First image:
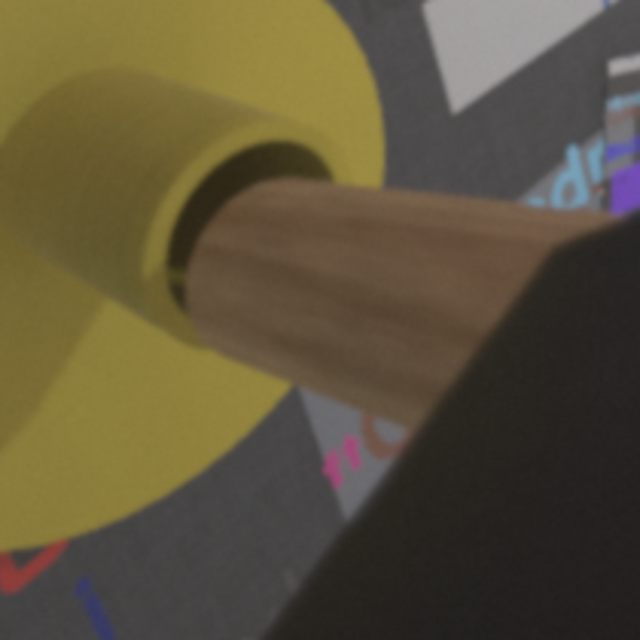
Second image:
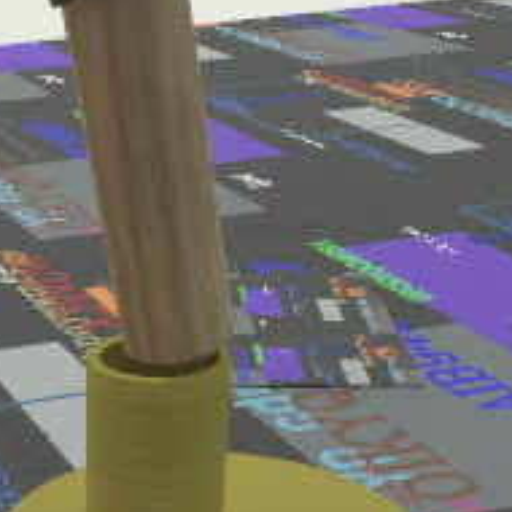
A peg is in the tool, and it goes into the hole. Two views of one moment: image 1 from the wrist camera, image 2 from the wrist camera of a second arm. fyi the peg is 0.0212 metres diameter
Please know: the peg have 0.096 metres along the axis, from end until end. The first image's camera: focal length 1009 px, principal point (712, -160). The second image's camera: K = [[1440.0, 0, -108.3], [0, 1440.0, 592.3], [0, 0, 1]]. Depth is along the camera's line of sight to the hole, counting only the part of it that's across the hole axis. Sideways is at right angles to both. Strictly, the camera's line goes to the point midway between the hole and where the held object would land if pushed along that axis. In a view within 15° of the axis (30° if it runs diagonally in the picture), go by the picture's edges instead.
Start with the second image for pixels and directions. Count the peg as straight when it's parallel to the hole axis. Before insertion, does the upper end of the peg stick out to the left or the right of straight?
left
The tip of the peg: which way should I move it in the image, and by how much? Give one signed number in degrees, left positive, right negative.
10°
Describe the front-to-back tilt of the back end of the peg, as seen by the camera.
Leaning toward the camera
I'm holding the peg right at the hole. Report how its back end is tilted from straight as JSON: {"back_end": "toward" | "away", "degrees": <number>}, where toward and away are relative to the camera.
{"back_end": "toward", "degrees": 6}
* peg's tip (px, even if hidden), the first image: (268, 266)
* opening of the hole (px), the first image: (258, 232)
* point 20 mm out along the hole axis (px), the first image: (354, 276)
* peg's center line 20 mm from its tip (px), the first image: (349, 286)
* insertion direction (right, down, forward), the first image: [-0.81, -0.02, 0.58]
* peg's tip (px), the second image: (179, 345)
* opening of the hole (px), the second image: (159, 355)
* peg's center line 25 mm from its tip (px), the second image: (160, 223)
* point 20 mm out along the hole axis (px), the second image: (162, 254)
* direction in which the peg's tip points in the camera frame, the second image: [0.25, 0.80, 0.55]
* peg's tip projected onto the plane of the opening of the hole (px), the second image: (179, 354)
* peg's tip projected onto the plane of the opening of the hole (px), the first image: (260, 262)
